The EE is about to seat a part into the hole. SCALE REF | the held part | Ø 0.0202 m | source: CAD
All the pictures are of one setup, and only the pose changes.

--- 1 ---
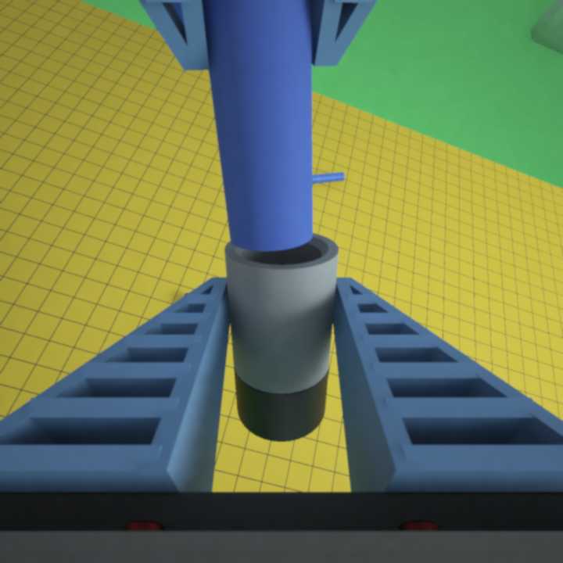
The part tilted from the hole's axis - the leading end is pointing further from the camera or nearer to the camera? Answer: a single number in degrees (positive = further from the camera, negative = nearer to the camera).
1
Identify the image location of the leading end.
(271, 235)
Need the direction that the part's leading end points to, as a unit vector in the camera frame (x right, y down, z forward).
[0.05, 0.89, 0.45]

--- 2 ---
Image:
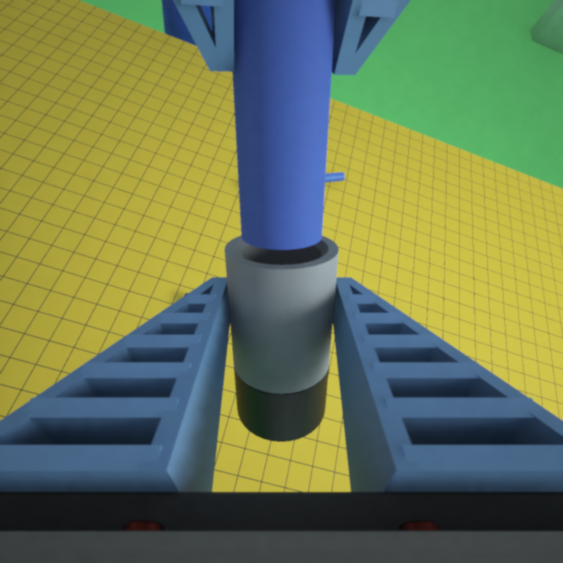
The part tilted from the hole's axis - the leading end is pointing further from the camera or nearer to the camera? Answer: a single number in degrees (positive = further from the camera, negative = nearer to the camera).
0
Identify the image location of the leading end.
(281, 235)
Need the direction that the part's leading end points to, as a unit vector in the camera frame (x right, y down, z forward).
[0.00, 0.90, 0.44]

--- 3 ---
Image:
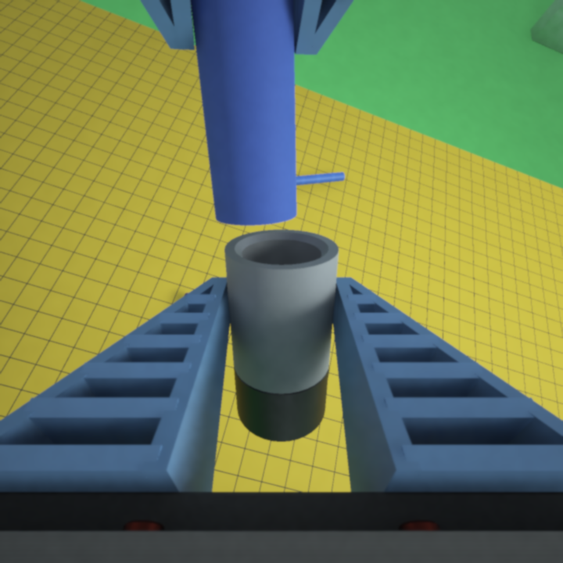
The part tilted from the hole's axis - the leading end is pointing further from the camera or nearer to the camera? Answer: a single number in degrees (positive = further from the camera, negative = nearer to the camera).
-2
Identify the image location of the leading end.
(256, 215)
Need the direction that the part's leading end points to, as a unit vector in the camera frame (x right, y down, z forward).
[0.03, 0.91, 0.40]

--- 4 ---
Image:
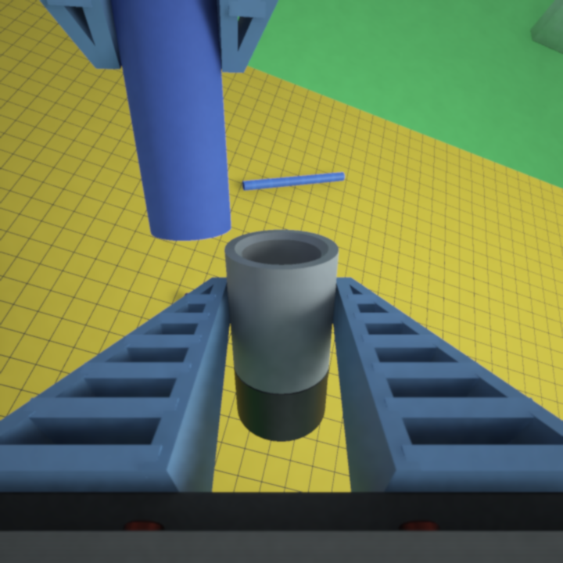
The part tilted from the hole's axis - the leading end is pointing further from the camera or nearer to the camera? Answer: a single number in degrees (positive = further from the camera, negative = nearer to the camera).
-1
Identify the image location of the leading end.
(191, 228)
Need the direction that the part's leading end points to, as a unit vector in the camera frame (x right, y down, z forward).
[0.00, 0.90, 0.43]

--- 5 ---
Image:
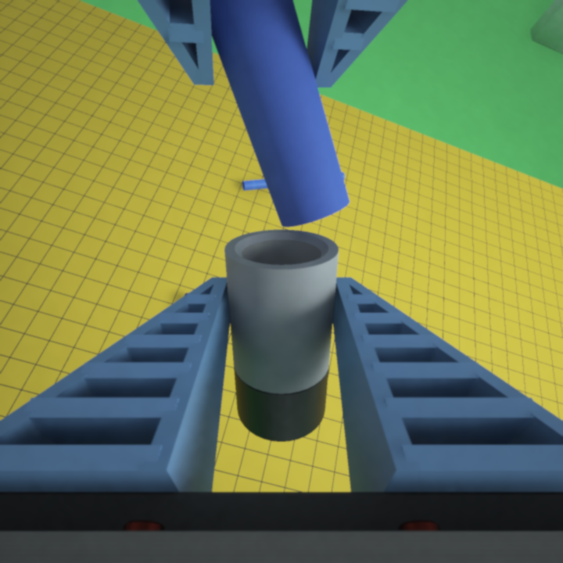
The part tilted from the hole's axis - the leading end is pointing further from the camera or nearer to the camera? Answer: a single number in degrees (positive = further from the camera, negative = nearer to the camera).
-3
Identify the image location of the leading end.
(314, 212)
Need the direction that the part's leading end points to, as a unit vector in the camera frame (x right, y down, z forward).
[0.34, 0.87, 0.35]

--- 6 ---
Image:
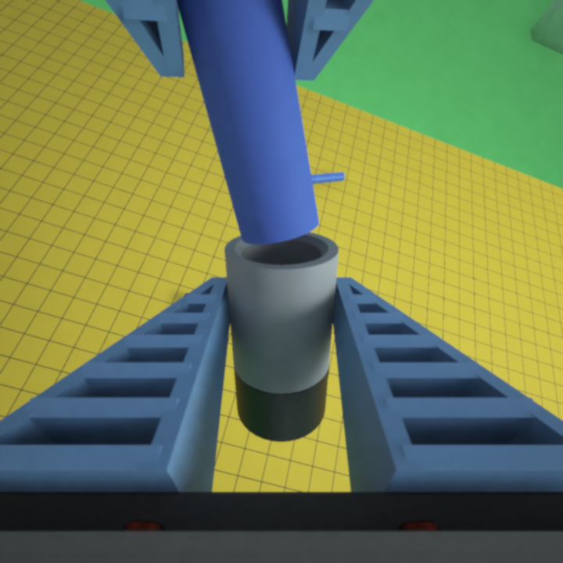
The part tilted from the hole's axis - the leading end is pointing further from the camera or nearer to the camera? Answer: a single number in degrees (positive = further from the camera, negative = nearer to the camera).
-1
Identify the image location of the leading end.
(280, 229)
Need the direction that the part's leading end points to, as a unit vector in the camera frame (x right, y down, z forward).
[0.21, 0.89, 0.41]
